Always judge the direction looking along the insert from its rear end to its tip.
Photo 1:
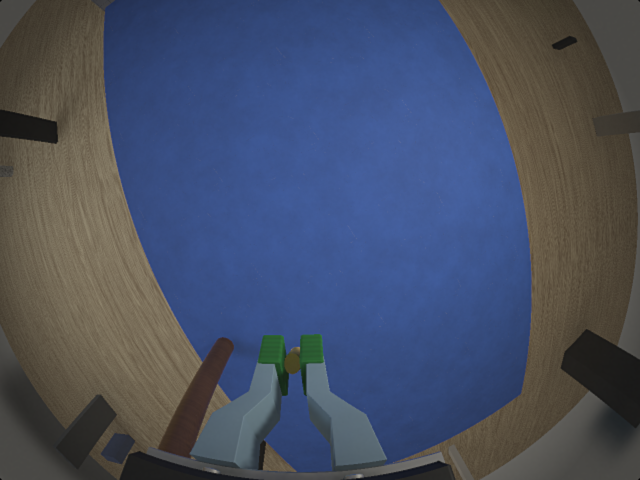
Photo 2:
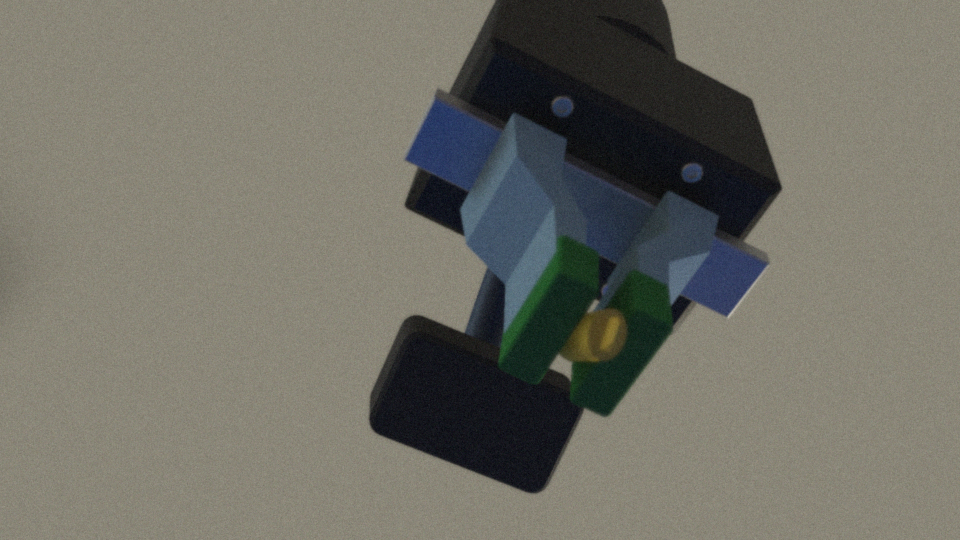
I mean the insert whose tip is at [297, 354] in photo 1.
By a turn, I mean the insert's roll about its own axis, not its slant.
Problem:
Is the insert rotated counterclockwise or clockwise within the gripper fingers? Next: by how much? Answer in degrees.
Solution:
Clockwise, 5°
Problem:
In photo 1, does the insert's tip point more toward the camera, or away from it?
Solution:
Away
